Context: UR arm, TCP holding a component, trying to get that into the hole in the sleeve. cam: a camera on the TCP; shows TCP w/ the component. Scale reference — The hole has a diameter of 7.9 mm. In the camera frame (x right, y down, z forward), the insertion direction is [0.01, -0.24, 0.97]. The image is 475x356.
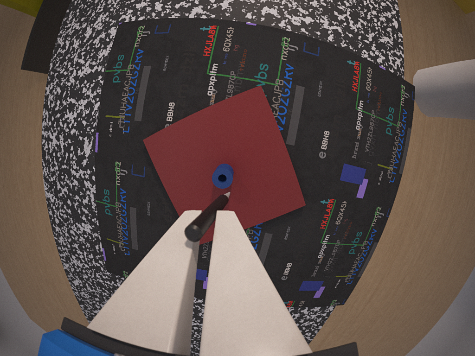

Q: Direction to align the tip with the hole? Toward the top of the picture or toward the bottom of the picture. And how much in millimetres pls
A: 4.2 mm up
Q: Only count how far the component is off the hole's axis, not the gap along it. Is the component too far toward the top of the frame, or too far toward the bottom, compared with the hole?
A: Too far toward the bottom
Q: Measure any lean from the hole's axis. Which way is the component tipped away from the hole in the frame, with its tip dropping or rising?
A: dropping
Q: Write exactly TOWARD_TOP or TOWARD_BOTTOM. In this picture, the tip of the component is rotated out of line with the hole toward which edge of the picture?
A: TOWARD_BOTTOM
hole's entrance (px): [222, 178]
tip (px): [229, 192]
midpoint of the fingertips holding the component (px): [209, 213]
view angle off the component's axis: 15°
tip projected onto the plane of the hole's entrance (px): [231, 183]
